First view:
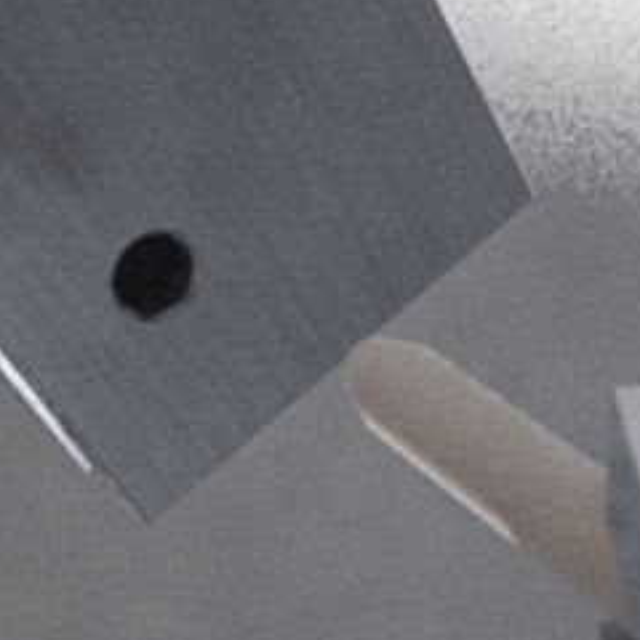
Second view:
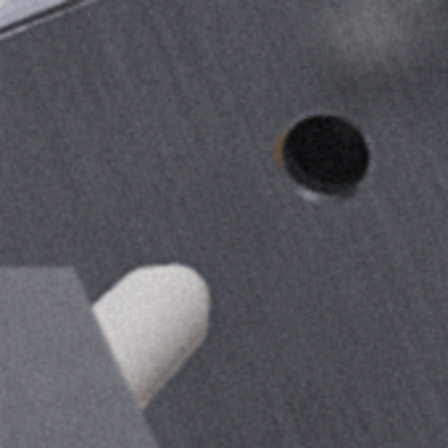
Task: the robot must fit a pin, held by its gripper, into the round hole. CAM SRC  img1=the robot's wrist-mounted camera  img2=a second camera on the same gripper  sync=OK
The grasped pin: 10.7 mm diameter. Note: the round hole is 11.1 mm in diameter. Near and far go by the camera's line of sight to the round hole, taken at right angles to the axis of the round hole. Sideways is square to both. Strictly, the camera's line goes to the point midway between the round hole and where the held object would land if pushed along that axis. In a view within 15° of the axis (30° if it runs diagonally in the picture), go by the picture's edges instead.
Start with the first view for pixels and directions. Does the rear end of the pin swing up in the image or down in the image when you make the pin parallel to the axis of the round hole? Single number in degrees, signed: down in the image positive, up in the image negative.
-1
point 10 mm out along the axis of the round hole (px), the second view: (305, 181)
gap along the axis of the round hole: 43.7 mm

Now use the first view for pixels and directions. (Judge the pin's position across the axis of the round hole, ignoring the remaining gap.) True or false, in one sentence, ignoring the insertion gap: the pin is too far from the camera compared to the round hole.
True, it is too far from the camera.

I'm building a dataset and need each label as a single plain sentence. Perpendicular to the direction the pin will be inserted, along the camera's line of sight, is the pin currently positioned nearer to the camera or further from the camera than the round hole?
It is positioned further from the camera.
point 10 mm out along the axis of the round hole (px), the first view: (190, 301)
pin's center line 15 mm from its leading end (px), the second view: (132, 340)
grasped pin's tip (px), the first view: (369, 365)

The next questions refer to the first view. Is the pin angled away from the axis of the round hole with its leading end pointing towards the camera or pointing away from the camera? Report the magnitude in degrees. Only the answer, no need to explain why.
towards, 3 degrees

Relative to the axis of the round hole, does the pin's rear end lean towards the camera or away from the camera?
away
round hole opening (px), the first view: (157, 276)

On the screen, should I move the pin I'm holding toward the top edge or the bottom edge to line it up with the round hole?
bottom

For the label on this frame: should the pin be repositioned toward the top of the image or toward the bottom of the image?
Bottom
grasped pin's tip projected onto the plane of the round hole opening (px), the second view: (276, 170)
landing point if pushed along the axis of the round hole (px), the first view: (196, 246)
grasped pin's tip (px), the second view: (178, 295)
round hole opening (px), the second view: (324, 156)
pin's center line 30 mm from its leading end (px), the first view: (538, 491)

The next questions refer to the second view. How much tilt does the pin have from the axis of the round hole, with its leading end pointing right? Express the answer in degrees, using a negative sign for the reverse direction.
2
